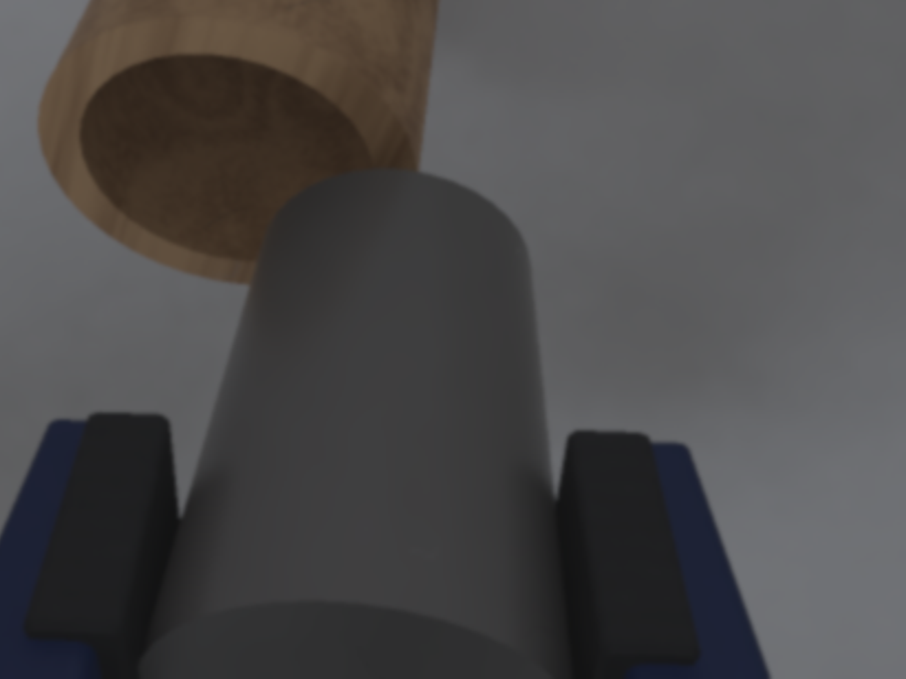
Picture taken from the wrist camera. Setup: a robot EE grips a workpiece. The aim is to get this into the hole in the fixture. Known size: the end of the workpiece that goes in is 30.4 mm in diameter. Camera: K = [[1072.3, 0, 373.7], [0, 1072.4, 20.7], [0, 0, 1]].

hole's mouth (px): (226,166)
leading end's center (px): (394,269)
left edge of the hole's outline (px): (79,135)
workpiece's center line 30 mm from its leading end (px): (369,543)
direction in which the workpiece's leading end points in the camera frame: [0.09, -0.56, 0.82]
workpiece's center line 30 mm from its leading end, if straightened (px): (357,558)
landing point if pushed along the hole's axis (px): (397,246)
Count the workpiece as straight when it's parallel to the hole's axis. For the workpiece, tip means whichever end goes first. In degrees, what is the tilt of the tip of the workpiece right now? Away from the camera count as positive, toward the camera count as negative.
+5°
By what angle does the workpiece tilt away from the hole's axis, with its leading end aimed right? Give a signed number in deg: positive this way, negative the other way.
-1
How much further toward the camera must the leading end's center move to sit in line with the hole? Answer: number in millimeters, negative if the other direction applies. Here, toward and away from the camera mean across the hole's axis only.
7.1
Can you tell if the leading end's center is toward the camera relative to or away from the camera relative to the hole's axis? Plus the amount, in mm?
away, 7.1 mm
